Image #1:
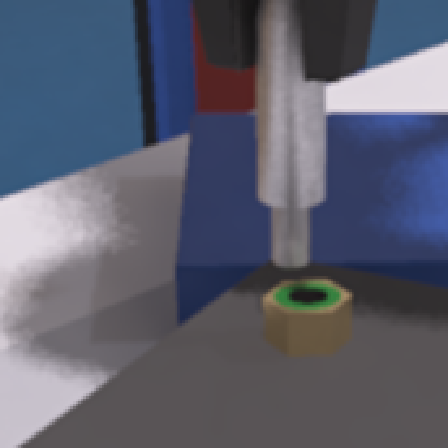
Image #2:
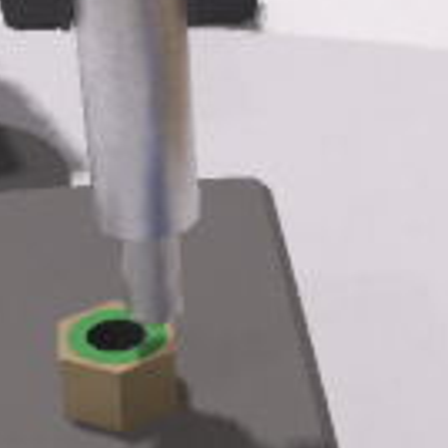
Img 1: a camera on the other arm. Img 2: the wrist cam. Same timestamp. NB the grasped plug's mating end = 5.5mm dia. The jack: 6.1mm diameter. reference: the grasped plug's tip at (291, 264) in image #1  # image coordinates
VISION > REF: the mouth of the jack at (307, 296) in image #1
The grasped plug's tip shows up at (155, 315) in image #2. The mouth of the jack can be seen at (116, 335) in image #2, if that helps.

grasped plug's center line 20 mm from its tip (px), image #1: (291, 136)
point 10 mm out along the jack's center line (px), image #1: (306, 233)
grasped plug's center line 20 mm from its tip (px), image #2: (139, 126)
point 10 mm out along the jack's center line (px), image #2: (111, 248)
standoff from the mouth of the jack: 3.5 mm
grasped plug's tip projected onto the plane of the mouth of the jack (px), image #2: (156, 345)
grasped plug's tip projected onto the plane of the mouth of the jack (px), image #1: (291, 285)
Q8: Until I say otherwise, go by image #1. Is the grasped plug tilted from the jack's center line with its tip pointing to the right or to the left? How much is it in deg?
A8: 1 deg left
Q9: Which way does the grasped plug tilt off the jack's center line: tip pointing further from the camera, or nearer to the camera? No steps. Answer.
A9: further
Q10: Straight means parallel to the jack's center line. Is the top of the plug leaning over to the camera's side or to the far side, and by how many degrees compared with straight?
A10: To the camera's side, 2 degrees.
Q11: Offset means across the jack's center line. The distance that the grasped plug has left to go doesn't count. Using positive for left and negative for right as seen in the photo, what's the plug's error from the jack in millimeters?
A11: +2.4 mm
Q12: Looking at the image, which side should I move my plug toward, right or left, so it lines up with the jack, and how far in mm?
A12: Right, 2.4 mm
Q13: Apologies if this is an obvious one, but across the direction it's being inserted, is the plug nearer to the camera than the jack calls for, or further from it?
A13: further
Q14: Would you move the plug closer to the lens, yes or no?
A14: Yes
